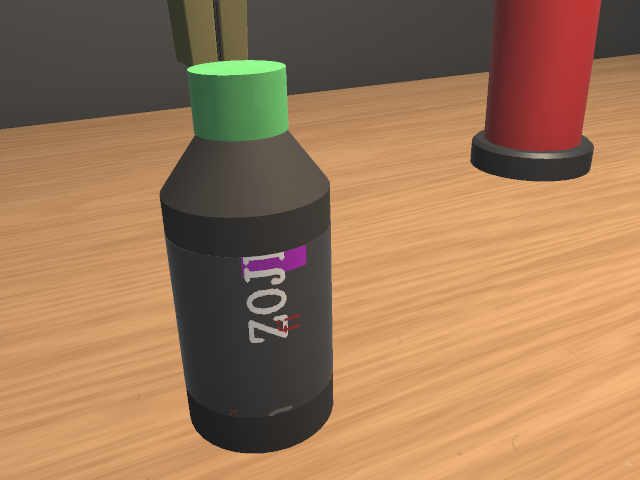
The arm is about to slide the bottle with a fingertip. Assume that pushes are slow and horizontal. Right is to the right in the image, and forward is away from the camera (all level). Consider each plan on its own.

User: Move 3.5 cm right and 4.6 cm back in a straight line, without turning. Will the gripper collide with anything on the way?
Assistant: Yes.

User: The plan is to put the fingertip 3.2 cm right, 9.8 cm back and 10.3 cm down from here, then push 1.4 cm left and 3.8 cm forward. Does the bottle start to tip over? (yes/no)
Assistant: no

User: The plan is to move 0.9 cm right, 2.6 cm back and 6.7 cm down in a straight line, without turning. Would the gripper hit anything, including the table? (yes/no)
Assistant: yes
